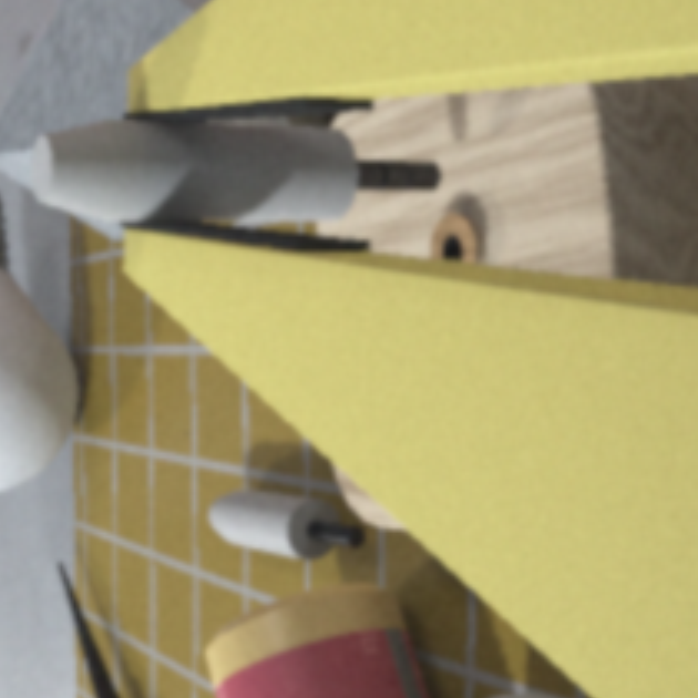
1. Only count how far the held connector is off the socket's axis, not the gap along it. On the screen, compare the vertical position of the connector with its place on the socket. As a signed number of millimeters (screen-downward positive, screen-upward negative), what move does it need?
+8.7 mm
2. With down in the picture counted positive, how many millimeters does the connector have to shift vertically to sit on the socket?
8.7 mm
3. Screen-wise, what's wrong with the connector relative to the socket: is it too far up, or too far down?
It's too far up on the screen.
